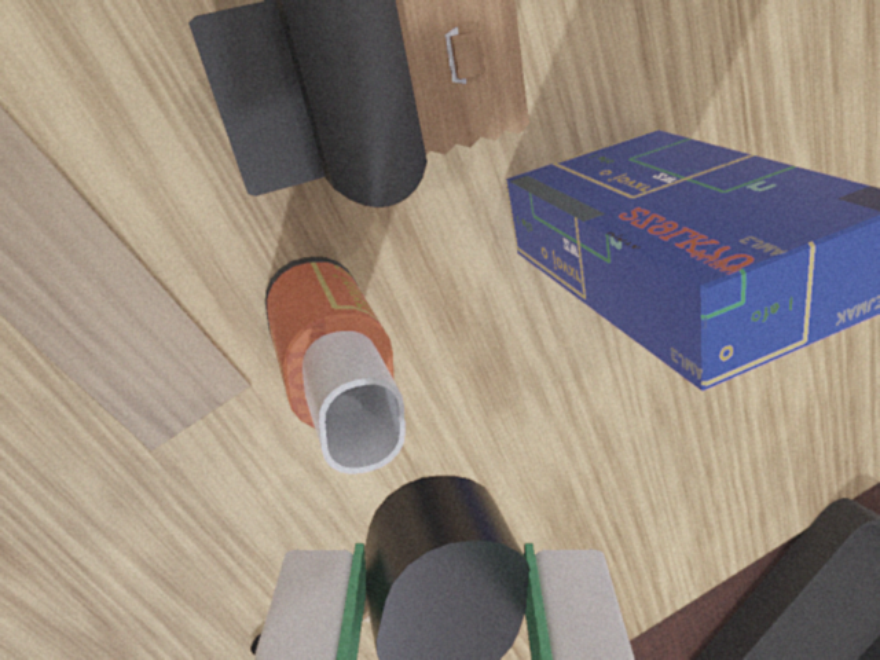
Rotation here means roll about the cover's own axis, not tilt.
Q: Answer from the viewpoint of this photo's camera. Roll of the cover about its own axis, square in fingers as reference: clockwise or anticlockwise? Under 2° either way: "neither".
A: clockwise
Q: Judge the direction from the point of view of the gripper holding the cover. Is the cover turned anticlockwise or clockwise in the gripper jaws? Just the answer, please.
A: clockwise
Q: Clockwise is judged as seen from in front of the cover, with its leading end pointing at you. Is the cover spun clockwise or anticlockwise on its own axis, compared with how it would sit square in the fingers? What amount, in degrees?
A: 13° anticlockwise
